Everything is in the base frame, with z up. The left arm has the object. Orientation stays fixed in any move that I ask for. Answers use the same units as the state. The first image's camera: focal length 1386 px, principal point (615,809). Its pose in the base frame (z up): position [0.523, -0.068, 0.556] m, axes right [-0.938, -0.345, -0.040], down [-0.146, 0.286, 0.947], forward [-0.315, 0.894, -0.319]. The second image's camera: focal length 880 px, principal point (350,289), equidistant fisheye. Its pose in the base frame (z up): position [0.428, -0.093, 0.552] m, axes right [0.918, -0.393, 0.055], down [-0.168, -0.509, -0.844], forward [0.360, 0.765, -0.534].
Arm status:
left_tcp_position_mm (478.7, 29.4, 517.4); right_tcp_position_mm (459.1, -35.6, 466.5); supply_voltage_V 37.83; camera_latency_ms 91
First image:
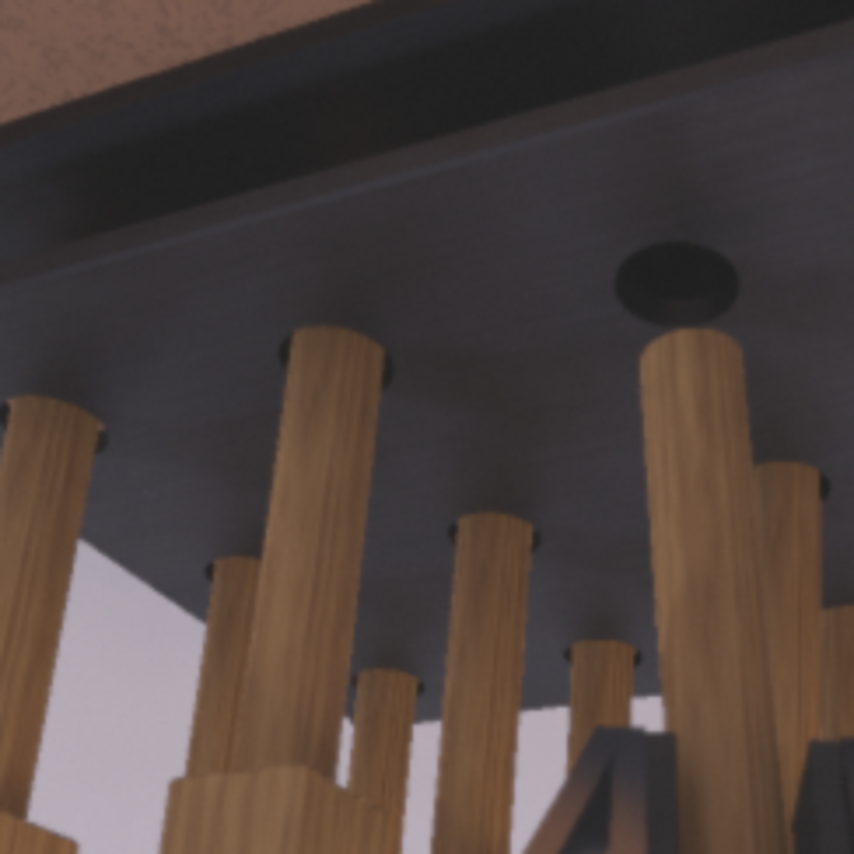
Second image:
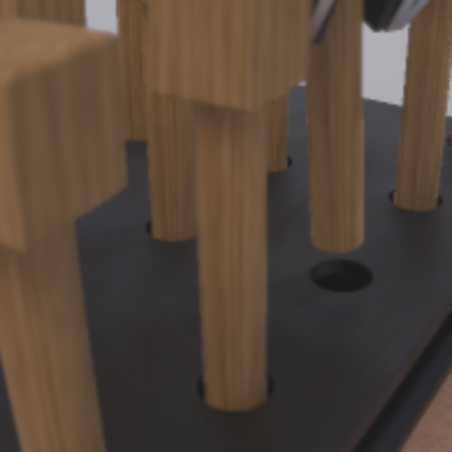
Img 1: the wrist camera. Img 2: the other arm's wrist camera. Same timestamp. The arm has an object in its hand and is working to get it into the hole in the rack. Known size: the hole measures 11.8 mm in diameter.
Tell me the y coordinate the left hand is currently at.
29.4 mm

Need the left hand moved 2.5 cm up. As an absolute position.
(478.7, 29.4, 542.4)
